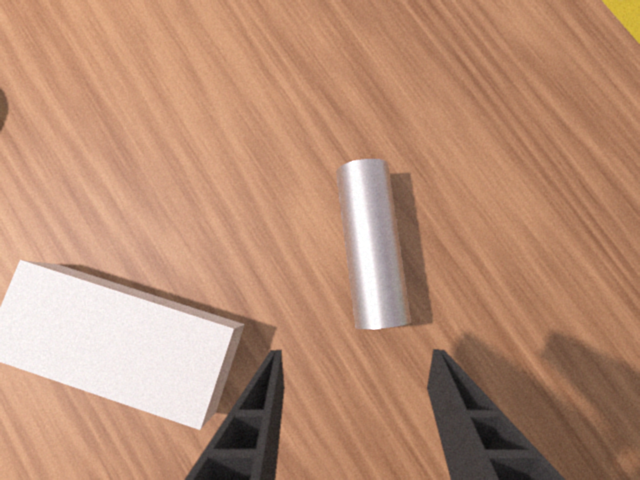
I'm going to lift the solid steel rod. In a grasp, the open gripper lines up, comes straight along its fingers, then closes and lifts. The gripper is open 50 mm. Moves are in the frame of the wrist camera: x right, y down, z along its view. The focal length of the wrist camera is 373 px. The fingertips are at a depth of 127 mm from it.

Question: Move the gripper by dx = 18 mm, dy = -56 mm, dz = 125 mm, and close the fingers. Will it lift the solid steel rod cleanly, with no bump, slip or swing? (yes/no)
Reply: yes

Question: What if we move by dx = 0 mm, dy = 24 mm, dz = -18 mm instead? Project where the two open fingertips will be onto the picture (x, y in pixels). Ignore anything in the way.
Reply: (277, 472) and (448, 473)

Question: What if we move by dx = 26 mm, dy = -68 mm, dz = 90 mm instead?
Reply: (342, 199) and (428, 198)

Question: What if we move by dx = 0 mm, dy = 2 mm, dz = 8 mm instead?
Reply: (285, 367) and (423, 366)

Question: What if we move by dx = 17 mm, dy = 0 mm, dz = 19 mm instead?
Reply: (332, 352) and (459, 352)

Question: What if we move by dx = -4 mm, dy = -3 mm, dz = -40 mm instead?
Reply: (247, 413) and (460, 413)

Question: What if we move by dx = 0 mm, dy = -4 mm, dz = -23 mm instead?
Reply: (275, 384) and (454, 384)

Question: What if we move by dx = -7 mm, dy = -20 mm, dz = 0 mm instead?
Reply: (263, 311) and (410, 311)

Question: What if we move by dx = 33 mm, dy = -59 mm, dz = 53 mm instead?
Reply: (361, 208) and (464, 208)
